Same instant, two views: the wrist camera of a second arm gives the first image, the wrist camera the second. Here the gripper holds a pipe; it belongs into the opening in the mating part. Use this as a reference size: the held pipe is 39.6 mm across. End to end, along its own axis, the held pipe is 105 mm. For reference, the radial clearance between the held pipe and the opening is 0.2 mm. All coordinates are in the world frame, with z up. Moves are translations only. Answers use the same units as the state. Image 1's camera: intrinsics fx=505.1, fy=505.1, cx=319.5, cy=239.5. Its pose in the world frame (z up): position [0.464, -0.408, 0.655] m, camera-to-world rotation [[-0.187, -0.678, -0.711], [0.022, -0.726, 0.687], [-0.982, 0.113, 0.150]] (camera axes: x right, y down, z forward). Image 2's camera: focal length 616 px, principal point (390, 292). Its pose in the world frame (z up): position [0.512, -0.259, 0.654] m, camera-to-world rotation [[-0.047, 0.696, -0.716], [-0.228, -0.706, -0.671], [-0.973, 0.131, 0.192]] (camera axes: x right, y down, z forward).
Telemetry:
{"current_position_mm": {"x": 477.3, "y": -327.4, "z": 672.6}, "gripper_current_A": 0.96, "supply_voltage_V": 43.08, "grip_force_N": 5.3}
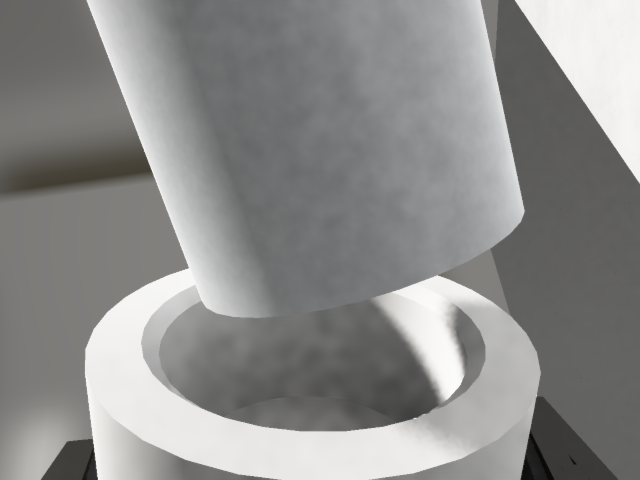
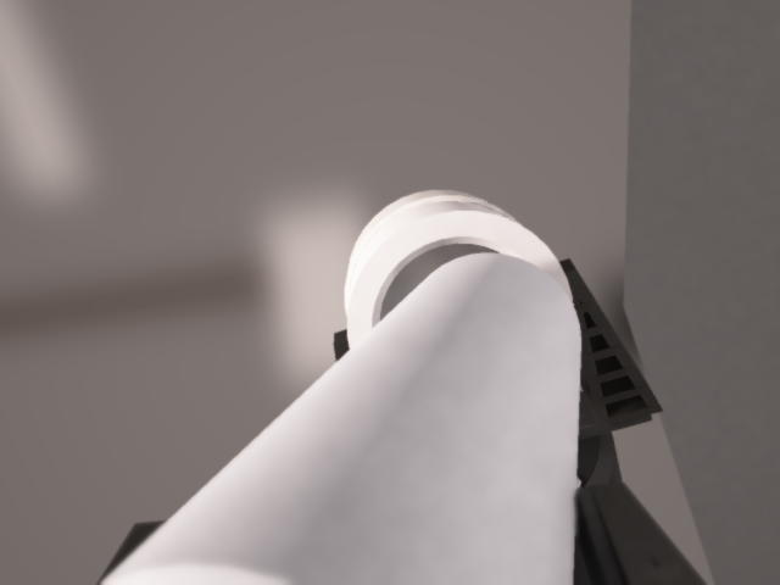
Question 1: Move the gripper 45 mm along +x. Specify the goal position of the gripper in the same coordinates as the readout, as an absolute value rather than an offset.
{"x": 522.3, "y": -327.4, "z": 672.6}

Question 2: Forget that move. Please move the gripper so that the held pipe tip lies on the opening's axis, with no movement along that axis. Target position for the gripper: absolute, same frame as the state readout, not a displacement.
{"x": 477.8, "y": -326.4, "z": 677.3}

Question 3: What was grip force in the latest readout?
5.3 N
